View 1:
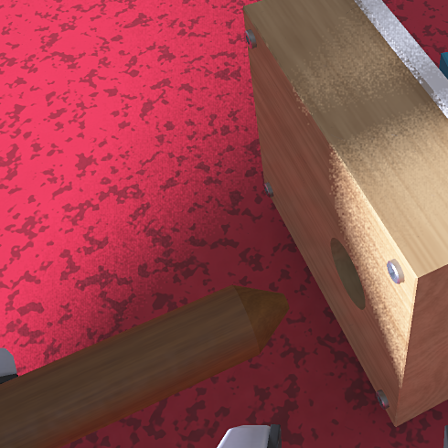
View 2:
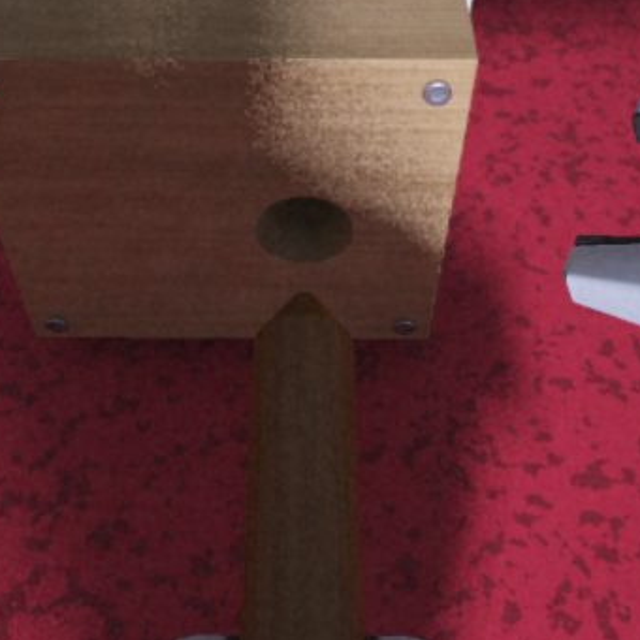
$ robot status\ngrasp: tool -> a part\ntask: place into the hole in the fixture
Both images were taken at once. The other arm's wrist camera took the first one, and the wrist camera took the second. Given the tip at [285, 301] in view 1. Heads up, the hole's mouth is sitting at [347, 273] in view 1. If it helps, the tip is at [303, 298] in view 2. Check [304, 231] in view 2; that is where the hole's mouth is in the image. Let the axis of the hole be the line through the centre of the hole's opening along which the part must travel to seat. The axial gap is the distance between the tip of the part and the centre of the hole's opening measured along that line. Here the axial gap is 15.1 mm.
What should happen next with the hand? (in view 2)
It's lined up and straight, so slide it straight in.
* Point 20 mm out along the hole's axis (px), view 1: [265, 310]
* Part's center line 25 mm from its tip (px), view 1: [175, 350]
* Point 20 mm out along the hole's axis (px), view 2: [303, 321]
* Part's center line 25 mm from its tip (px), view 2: [303, 430]
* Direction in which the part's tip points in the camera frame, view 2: [0.00, -0.76, 0.65]
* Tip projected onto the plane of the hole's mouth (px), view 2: [304, 231]
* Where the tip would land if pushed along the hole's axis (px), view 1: [347, 273]
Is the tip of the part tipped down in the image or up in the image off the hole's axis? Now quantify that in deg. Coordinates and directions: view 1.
0°
